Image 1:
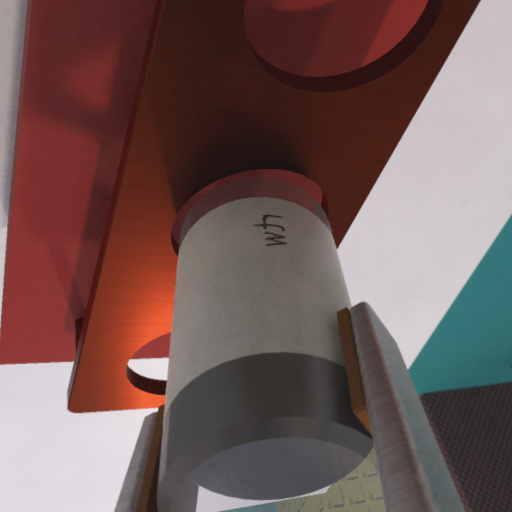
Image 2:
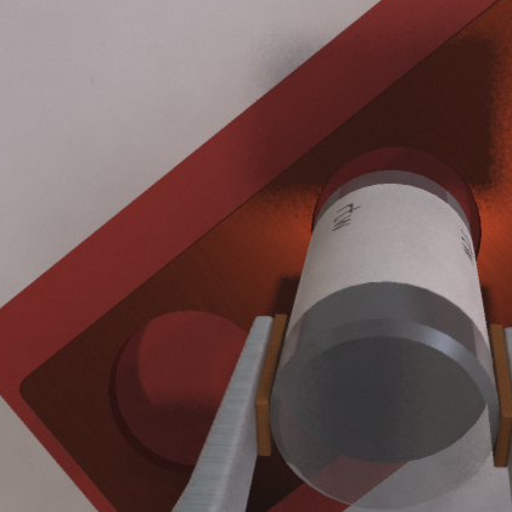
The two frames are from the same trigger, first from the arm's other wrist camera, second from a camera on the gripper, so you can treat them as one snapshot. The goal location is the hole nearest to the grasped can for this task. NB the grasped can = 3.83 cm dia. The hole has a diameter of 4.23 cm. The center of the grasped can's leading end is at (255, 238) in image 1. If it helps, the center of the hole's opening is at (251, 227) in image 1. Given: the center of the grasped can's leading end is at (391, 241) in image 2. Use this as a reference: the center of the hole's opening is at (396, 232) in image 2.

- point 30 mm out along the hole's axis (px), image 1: (278, 324)
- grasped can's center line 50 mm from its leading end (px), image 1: (269, 394)
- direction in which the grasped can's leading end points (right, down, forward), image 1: [-0.07, -0.48, 0.87]
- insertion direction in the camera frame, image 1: [-0.23, -0.68, 0.70]
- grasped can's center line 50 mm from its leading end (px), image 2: (386, 352)
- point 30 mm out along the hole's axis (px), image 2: (396, 247)
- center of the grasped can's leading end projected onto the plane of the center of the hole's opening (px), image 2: (391, 239)
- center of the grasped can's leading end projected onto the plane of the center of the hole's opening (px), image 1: (251, 222)
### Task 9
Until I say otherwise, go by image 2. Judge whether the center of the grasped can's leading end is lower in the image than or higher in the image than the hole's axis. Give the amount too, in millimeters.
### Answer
lower, 1.7 mm
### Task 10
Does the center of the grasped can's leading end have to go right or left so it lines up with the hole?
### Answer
right
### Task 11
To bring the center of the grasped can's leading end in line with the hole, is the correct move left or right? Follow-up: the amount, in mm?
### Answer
right, 1.0 mm
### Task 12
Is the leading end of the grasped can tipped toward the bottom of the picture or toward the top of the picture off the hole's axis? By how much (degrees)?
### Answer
up, 18°
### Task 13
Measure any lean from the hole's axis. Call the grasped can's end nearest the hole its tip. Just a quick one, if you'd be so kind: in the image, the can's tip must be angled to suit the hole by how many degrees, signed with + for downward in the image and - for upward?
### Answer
+18°
